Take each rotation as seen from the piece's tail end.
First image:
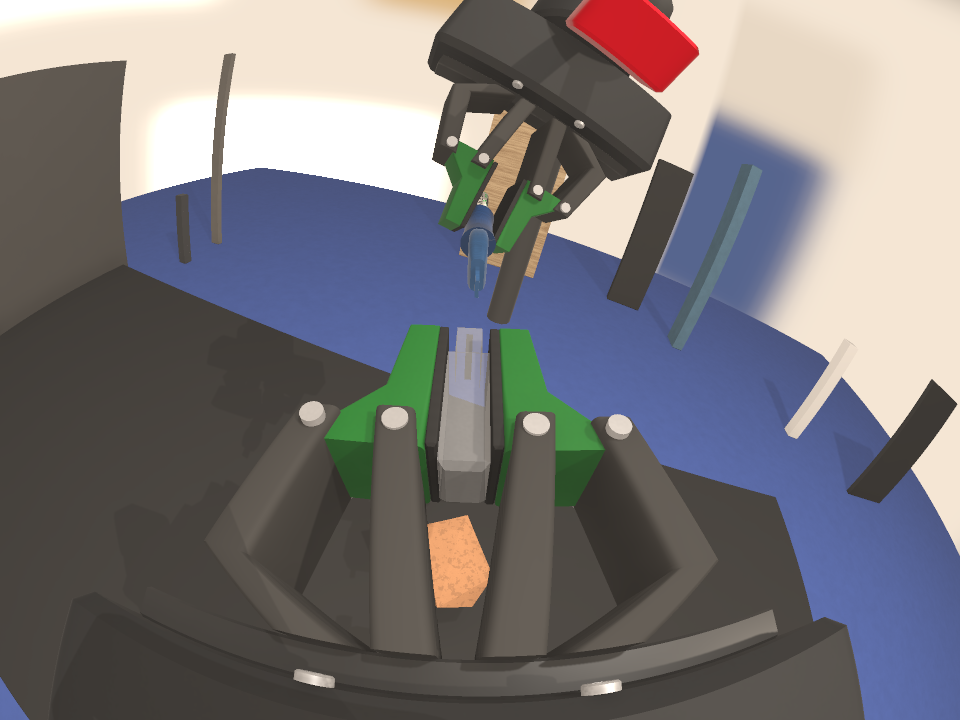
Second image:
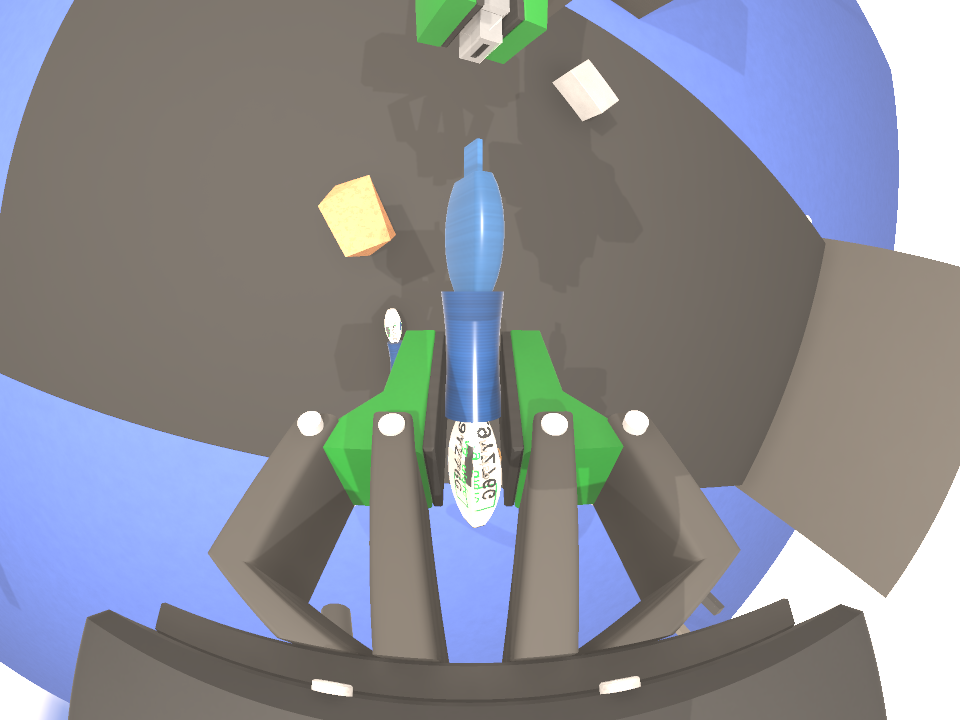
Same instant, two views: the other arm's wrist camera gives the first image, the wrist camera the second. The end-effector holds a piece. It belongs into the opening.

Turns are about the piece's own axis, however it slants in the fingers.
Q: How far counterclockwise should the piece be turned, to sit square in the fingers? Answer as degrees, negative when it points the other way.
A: 27.2
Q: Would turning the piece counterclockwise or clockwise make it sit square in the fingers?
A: counterclockwise
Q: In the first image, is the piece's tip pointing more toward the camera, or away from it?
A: toward
